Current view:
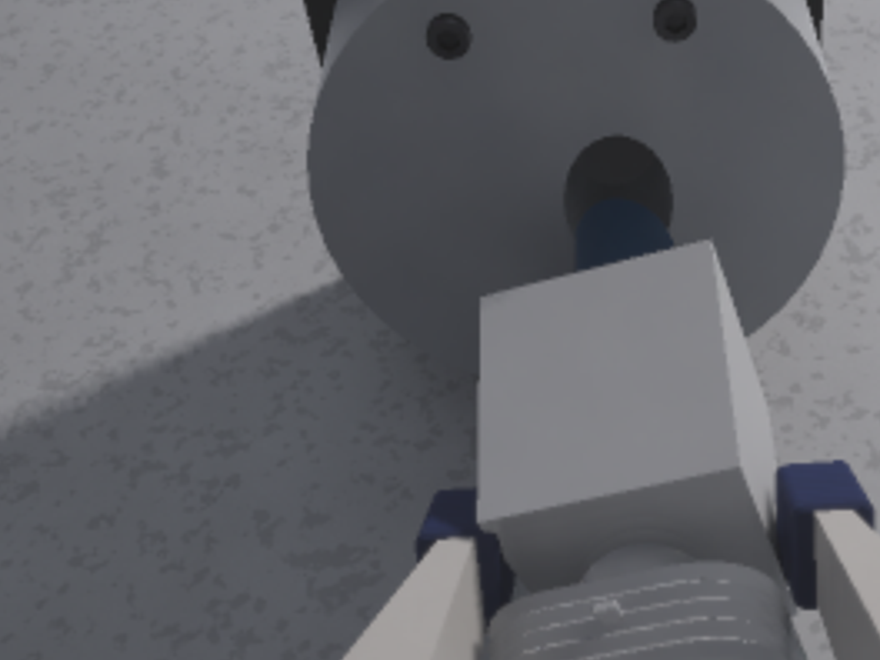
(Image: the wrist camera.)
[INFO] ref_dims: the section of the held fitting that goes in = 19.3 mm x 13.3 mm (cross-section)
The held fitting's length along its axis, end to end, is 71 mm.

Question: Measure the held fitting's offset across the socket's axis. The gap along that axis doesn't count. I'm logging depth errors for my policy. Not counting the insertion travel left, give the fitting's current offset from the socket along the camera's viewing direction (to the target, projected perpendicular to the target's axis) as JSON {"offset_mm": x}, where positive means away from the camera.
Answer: {"offset_mm": 6.3}
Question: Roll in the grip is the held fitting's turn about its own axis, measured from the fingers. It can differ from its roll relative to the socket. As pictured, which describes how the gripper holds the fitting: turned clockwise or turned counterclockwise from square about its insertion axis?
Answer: It's held turned counterclockwise from square.
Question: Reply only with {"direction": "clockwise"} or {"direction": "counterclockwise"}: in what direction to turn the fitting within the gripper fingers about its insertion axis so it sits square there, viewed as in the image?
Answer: {"direction": "clockwise"}
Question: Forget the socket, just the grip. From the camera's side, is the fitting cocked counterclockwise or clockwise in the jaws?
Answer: counterclockwise
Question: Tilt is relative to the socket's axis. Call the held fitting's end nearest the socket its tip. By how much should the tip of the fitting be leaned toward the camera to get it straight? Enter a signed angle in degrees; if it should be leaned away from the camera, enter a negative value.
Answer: -7.5°
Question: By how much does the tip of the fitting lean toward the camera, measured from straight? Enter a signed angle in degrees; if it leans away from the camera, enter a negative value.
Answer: 7.5°
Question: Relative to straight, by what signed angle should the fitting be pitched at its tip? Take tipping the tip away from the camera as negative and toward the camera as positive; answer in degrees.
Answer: -7.5°
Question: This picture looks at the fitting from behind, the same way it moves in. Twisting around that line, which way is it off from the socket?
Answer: Counterclockwise.
